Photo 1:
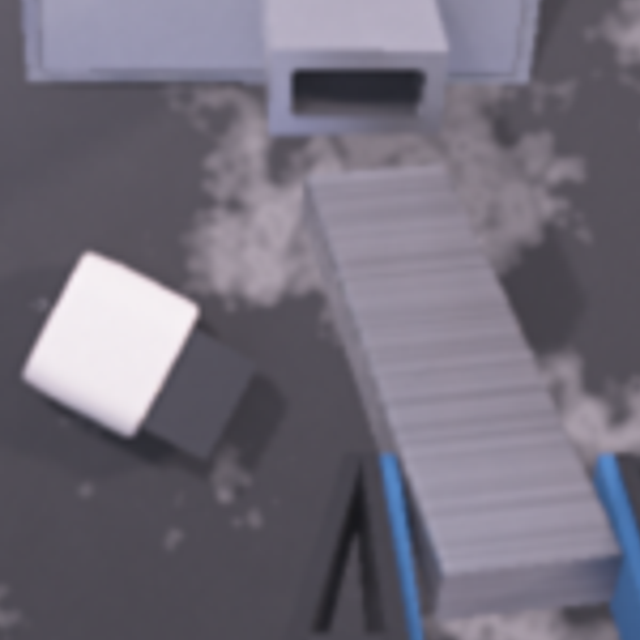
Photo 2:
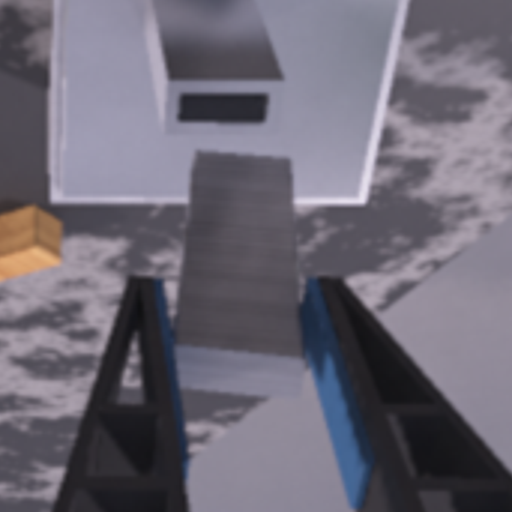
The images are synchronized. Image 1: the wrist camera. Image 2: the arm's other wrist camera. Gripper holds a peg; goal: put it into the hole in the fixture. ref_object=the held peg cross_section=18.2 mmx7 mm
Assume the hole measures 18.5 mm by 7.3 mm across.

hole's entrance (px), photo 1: [357, 93]
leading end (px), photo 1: [373, 192]
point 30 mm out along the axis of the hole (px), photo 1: [374, 200]
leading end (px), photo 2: [240, 171]
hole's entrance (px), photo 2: [223, 108]
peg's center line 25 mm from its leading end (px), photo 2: [238, 234]
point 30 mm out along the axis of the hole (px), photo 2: [244, 188]
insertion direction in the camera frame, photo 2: [0.00, -0.59, 0.81]
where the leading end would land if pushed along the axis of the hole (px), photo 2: [222, 102]
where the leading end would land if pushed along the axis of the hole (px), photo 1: [358, 101]
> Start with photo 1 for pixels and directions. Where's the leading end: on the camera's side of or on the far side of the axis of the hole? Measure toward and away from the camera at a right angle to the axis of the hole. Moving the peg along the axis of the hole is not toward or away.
far side
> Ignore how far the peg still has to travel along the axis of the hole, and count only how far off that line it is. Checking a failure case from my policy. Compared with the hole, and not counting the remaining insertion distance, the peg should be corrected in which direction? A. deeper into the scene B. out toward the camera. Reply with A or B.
B
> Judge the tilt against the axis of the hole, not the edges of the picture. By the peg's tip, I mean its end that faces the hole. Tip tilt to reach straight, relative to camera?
8.7° away from the camera.
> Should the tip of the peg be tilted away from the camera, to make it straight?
Yes
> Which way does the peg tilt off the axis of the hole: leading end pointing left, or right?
left
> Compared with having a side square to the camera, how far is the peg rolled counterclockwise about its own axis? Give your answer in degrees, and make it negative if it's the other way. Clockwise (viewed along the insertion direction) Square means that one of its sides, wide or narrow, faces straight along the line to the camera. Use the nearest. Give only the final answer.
-22.1
